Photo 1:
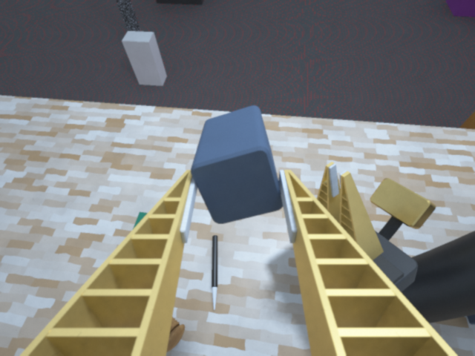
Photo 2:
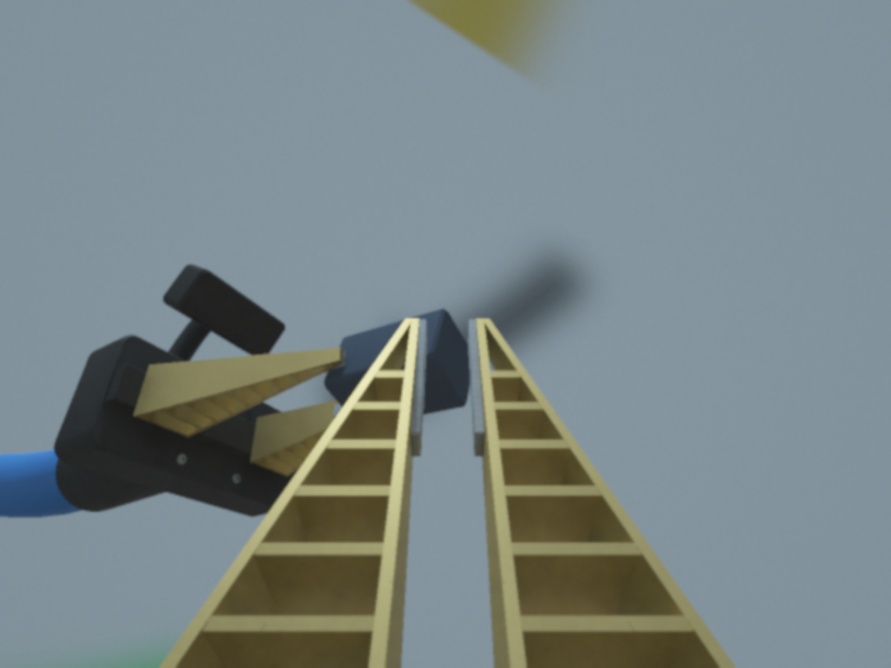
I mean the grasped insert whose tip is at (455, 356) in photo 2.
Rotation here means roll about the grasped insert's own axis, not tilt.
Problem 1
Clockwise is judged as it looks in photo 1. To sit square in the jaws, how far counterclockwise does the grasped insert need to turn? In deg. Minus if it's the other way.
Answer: -17
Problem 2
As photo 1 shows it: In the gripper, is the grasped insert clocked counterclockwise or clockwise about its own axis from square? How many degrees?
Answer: counterclockwise, 17 degrees
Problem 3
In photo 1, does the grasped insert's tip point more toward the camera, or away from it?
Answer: away
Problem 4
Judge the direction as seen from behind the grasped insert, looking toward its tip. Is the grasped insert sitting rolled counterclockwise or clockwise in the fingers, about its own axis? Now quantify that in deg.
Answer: counterclockwise, 17 degrees
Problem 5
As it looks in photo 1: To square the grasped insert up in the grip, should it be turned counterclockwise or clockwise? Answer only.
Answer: clockwise
